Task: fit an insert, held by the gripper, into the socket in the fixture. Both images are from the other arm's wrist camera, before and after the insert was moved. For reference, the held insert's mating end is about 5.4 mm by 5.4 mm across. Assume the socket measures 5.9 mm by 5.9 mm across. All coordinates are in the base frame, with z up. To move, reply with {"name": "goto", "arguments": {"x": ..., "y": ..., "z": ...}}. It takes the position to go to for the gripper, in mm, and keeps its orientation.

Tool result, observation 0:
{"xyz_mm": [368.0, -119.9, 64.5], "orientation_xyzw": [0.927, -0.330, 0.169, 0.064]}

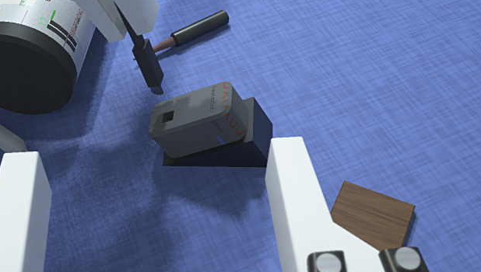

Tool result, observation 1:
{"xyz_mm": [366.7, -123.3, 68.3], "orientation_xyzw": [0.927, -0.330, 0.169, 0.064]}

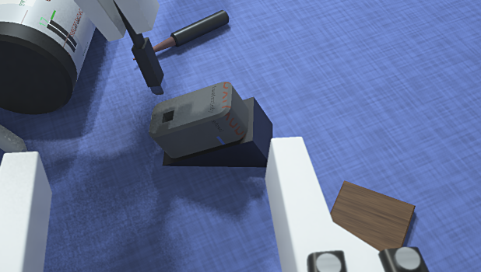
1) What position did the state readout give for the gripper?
[366.7, -123.3, 68.3]
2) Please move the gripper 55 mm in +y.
{"name": "goto", "arguments": {"x": 366.7, "y": -68.3, "z": 68.3}}
